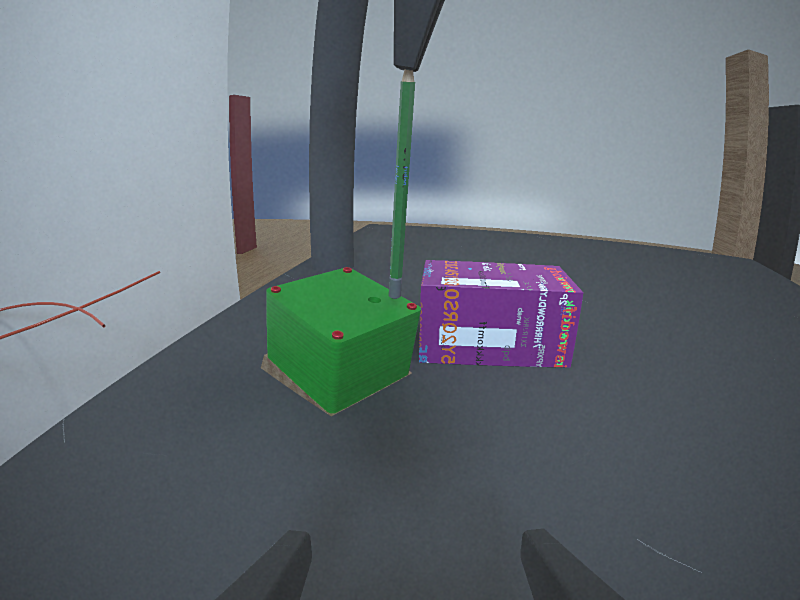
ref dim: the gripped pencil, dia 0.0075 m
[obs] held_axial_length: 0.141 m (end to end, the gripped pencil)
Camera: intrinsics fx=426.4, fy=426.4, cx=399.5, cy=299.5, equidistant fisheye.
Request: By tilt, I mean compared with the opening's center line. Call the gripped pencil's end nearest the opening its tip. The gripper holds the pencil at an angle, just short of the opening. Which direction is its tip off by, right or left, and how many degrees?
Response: Right, 5 degrees
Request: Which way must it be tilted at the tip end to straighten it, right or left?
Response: left
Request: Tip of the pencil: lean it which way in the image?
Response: Left
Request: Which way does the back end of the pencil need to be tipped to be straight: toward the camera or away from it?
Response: The back end needs to be tipped away from the camera.
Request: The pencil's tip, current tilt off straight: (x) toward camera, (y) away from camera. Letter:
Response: y
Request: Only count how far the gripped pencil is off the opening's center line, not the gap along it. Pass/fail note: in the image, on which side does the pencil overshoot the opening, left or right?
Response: Right
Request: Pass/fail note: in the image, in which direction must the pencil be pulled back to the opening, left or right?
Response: Left
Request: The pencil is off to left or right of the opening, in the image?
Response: Right
